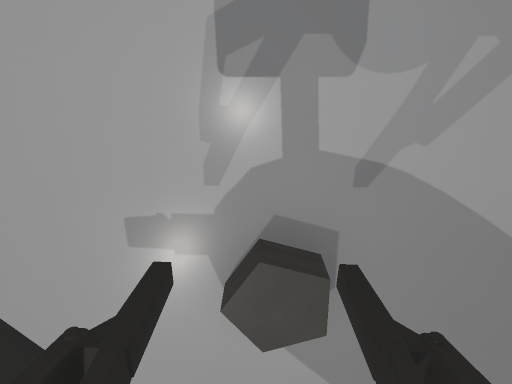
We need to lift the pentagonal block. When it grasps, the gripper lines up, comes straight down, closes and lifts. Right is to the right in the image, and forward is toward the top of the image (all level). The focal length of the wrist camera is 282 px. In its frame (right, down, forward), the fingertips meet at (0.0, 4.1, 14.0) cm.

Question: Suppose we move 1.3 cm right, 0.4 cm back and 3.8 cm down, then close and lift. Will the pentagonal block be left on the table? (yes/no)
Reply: yes

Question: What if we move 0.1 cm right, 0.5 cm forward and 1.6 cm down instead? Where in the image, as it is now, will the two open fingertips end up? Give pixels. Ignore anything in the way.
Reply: (182, 248) and (333, 250)

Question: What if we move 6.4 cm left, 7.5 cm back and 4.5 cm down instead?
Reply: (114, 320) and (225, 321)
